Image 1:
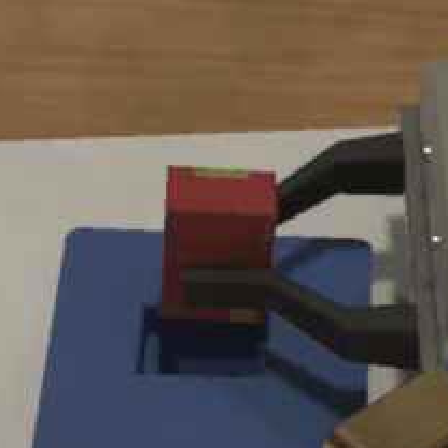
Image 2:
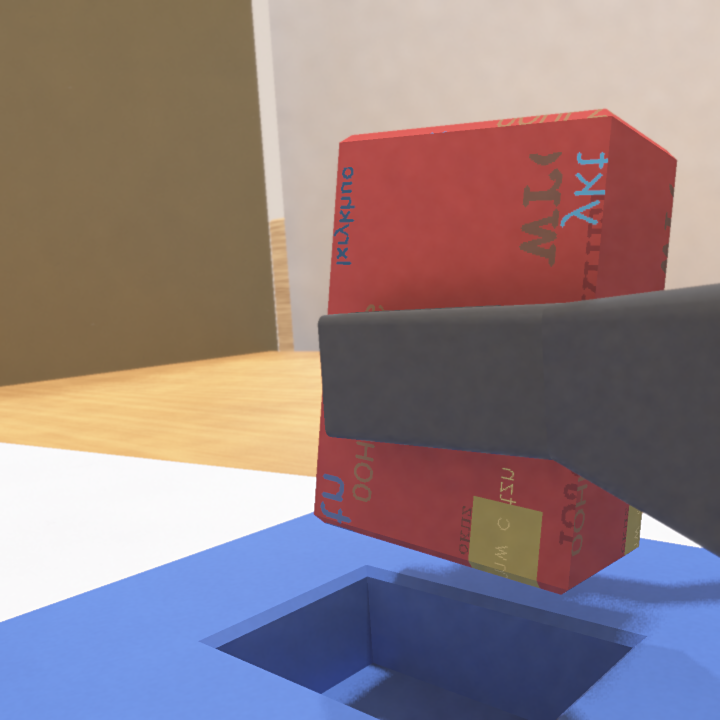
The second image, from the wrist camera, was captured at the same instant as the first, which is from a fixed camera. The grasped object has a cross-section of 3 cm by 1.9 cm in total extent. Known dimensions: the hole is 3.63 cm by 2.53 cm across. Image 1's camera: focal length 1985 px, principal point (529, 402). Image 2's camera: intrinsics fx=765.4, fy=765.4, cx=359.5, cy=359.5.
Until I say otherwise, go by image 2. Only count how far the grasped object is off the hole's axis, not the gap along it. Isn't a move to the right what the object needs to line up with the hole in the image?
No

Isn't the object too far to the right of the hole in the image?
Yes

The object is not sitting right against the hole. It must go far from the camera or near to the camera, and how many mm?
Near to the camera, by 5.0 mm.

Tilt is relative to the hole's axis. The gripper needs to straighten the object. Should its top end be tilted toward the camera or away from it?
toward

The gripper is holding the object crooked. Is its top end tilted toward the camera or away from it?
away

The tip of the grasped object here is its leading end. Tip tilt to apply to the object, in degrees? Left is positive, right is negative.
-8°
